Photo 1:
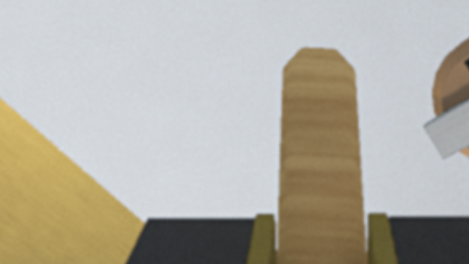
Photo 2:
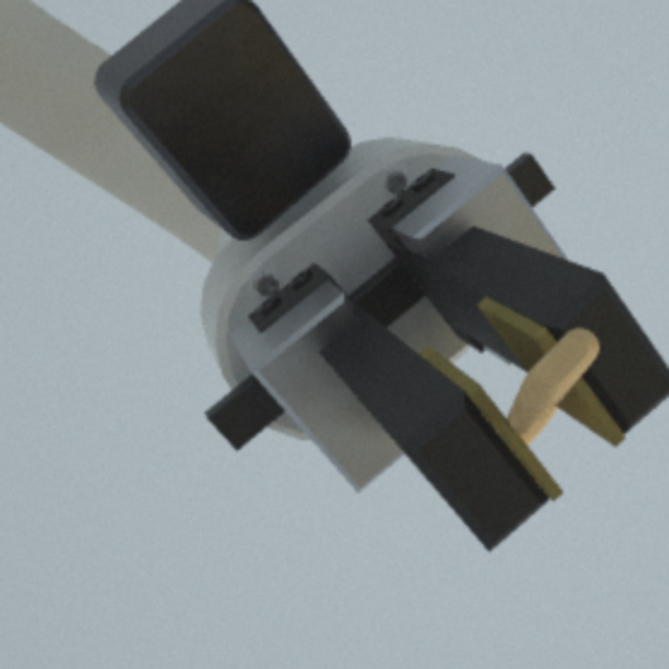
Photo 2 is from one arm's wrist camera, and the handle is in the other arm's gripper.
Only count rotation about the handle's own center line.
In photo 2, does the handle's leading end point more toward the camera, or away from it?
Toward
